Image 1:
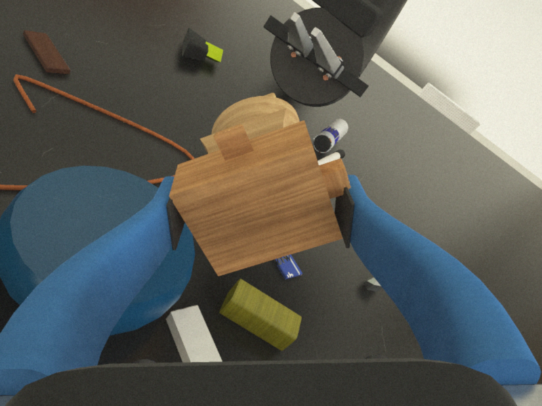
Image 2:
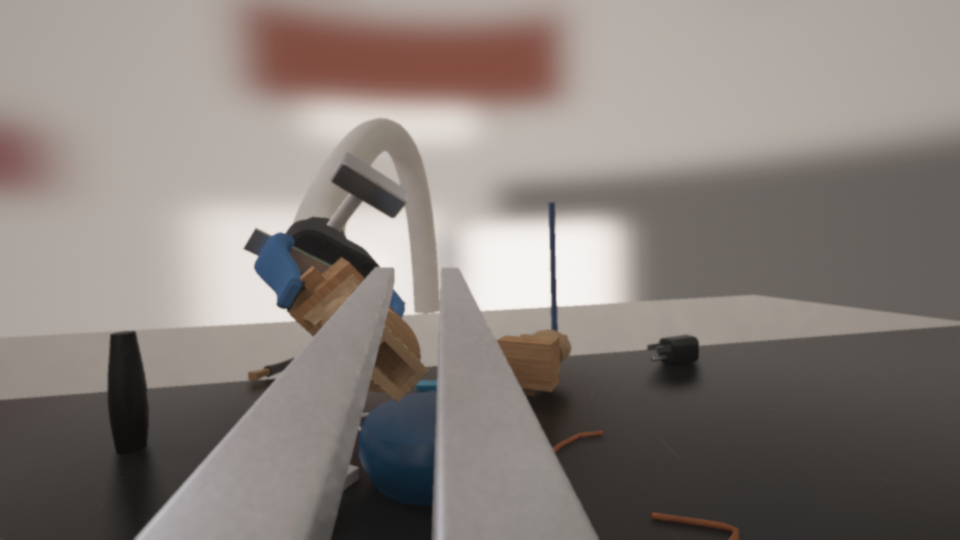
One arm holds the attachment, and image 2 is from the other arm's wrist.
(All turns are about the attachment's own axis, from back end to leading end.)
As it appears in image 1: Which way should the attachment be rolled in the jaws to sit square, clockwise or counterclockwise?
Clockwise

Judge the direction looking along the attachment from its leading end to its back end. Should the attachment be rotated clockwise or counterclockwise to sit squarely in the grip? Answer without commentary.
Counterclockwise

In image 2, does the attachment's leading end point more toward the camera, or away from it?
Toward

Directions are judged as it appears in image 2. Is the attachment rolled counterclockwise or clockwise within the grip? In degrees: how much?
Clockwise, 20°

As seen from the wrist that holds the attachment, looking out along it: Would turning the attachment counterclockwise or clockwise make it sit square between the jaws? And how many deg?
Clockwise, 20°
